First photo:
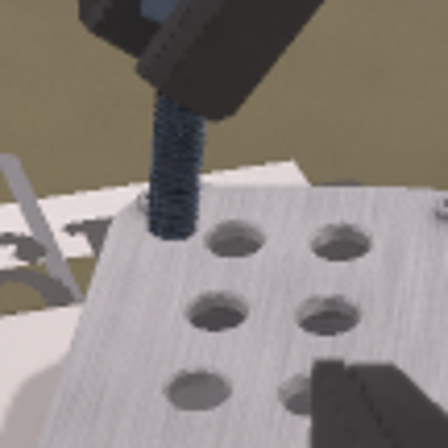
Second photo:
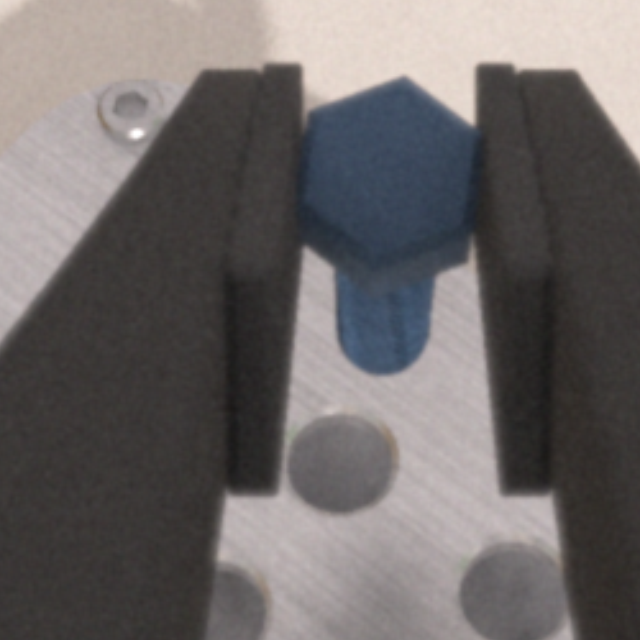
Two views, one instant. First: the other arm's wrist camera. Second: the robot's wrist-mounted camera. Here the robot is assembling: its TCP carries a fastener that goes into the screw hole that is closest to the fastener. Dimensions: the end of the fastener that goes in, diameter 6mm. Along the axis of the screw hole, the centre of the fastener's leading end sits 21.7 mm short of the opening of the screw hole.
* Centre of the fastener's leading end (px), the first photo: x=171, y=229
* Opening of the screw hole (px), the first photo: x=197, y=388
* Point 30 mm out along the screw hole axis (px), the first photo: x=177, y=182
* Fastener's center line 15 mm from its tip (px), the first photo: x=180, y=112
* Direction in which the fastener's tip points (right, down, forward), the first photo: [-0.03, 0.83, 0.56]
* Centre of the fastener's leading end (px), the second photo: x=382, y=332
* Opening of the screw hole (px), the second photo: x=339, y=460
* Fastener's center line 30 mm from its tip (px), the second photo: x=389, y=185
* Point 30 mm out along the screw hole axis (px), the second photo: x=330, y=272
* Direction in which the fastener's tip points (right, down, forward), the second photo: [-0.01, 0.35, 0.94]
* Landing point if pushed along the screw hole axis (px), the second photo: x=383, y=462
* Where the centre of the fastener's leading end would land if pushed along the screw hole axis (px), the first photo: x=186, y=374
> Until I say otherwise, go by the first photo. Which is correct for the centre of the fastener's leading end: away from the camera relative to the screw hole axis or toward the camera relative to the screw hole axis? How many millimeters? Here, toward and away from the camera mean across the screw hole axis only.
Away, 3 mm
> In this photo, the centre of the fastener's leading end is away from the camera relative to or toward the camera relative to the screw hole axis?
Away
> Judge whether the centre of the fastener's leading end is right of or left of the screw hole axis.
Left
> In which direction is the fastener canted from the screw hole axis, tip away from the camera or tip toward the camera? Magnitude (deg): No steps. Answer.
Toward, 5°
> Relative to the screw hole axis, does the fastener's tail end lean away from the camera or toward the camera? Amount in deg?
Away, 5°
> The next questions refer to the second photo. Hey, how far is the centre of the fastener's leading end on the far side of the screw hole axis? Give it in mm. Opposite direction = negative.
0
